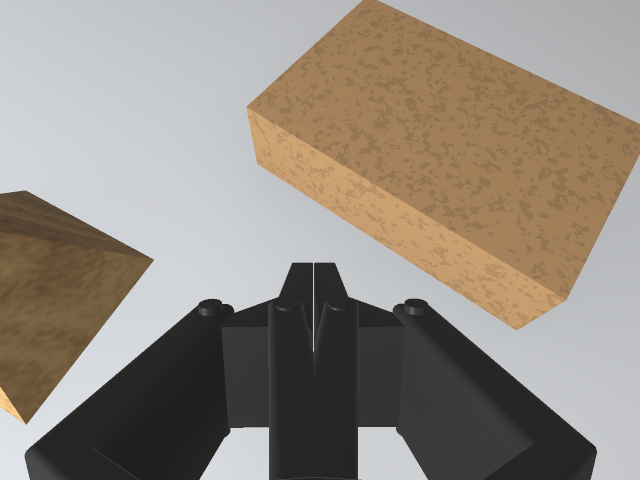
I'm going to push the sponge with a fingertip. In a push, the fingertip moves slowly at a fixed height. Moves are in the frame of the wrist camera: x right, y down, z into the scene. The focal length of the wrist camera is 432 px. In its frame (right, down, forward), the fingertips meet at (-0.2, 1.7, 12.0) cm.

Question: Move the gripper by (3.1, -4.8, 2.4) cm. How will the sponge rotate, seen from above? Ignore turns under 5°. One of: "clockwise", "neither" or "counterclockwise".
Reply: clockwise

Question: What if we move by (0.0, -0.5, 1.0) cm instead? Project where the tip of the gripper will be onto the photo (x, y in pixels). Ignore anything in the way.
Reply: (314, 279)

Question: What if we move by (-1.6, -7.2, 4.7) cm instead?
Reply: (273, 97)
